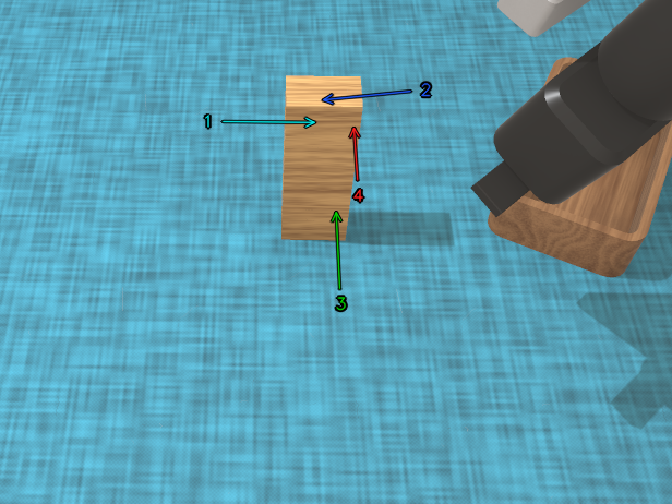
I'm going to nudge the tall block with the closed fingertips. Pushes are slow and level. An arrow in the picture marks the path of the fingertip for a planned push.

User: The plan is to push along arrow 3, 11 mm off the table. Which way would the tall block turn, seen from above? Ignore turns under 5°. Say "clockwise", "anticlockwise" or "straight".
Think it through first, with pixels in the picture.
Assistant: The push goes from (339, 288) to (336, 212).
In the picture, it goes mostly up.
The center of mass is at (317, 164). Projected to the push's height, it's at (313, 216).
The push's line passes right of the center of mass.
Pushing up, right of the center of mass, turns it counterclockwise.
Answer: anticlockwise
